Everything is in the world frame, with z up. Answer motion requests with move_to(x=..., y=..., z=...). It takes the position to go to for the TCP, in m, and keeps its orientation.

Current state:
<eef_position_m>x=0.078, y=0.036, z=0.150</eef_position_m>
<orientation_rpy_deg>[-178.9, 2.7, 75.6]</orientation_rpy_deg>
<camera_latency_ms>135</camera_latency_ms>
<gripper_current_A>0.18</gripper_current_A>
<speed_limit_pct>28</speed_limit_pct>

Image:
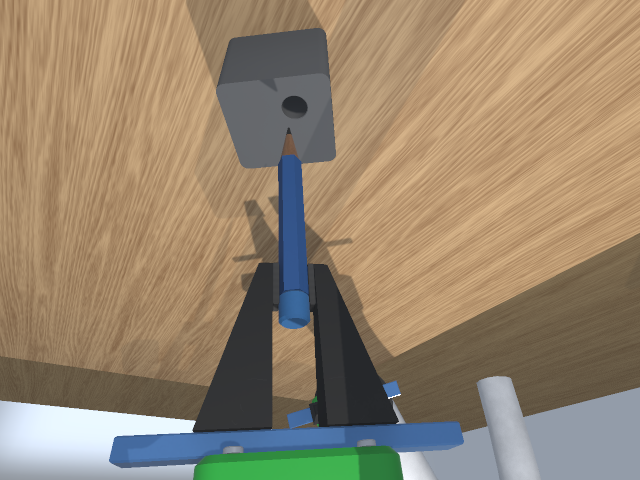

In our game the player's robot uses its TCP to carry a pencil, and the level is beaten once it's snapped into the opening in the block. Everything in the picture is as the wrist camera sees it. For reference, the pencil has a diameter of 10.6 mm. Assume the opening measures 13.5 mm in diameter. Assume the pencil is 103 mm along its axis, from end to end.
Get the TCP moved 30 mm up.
move_to(x=0.078, y=0.036, z=0.180)

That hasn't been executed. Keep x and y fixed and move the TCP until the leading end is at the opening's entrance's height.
move_to(x=0.078, y=0.036, z=0.131)

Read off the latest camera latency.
135 ms
